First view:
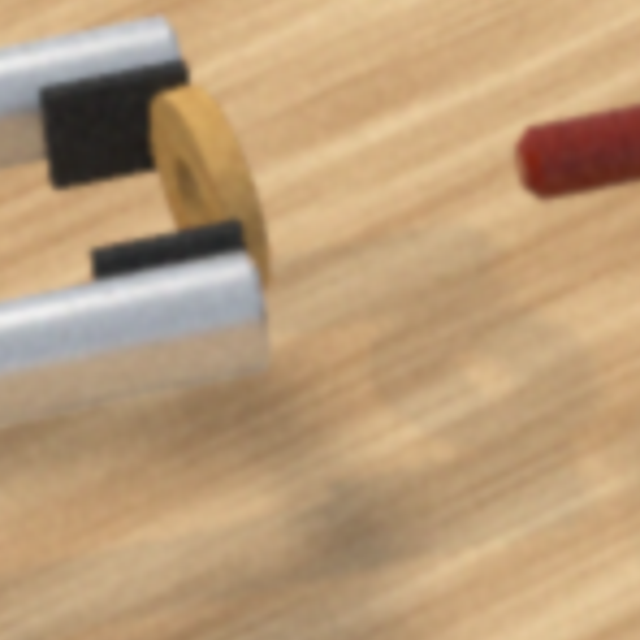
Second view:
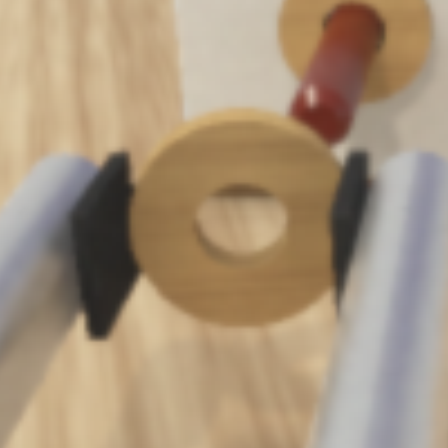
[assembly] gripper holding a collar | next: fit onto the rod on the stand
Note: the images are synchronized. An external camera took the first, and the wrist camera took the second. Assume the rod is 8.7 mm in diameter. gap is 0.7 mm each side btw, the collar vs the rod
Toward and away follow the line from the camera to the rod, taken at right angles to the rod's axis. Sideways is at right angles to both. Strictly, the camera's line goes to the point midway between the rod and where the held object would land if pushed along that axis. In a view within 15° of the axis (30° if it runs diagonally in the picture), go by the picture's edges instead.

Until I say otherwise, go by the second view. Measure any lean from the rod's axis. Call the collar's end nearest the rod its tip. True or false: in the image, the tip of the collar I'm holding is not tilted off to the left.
False
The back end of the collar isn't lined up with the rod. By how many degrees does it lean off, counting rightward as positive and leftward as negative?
+8°
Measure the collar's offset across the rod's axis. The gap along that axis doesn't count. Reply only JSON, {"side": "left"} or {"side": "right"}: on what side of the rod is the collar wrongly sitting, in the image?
{"side": "left"}
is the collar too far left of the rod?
yes
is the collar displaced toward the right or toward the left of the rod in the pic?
toward the left
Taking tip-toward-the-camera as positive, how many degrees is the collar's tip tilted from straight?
-4 degrees
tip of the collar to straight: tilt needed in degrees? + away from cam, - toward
-4°
